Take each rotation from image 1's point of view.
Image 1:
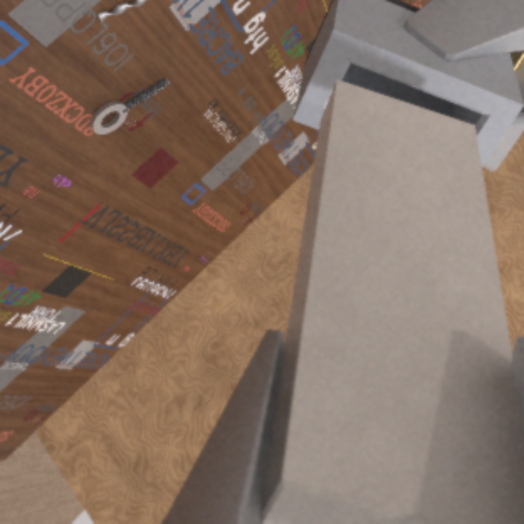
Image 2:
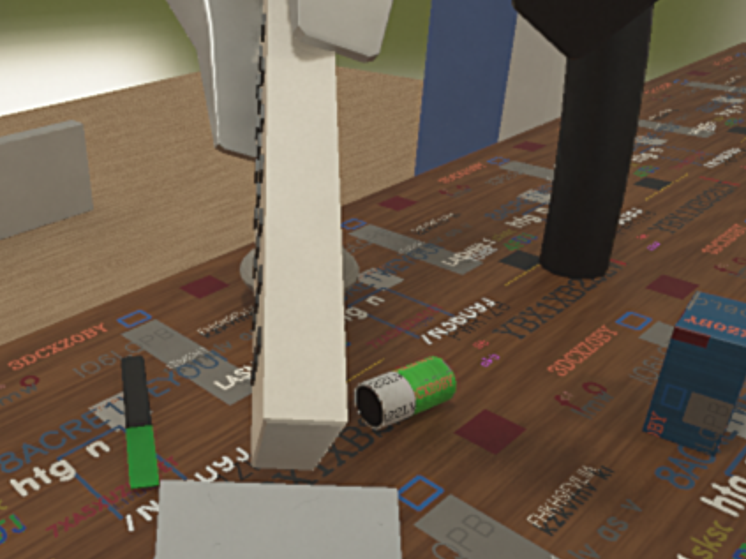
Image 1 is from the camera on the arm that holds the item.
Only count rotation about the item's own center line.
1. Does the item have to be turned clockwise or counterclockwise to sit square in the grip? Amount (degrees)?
counterclockwise, 21 deg
